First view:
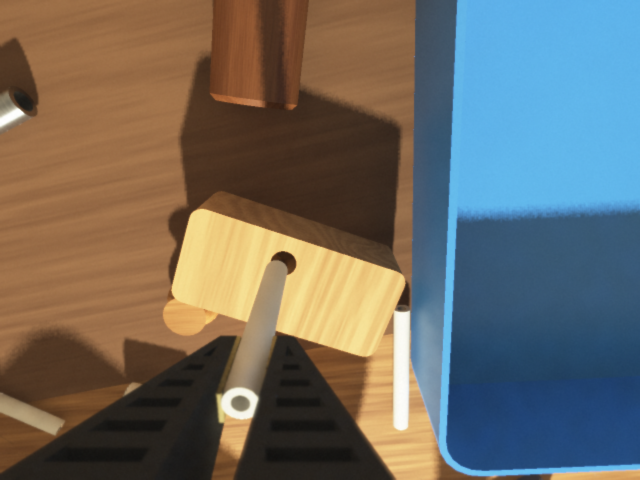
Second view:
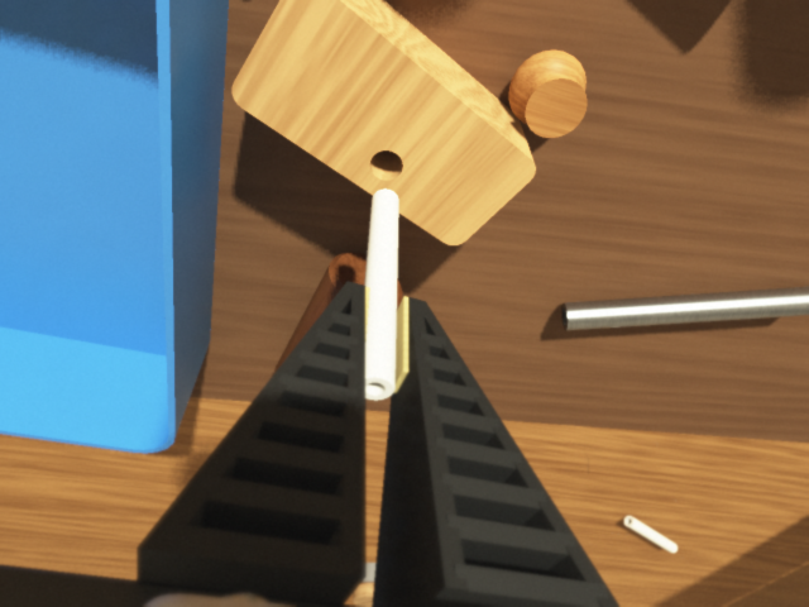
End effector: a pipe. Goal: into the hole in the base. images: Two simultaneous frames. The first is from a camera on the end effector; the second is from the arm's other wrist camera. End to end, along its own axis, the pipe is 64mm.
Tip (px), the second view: (385, 201)
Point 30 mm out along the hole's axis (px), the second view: (383, 226)
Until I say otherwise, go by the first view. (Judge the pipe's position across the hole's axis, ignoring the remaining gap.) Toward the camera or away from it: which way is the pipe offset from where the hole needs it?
Toward
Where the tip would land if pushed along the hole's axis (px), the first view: (280, 256)
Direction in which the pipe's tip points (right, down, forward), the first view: [0.00, -0.32, 0.95]
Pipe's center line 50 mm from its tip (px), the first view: (252, 359)
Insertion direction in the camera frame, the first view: [0.00, -0.32, 0.95]
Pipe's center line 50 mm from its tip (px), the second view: (378, 334)
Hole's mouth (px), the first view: (283, 263)
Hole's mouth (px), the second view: (386, 165)
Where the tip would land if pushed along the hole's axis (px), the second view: (386, 175)
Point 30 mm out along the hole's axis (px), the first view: (274, 301)
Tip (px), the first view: (276, 270)
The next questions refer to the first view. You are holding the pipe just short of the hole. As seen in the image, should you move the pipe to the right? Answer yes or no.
Yes
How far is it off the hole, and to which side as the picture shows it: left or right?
1.7 mm to the left
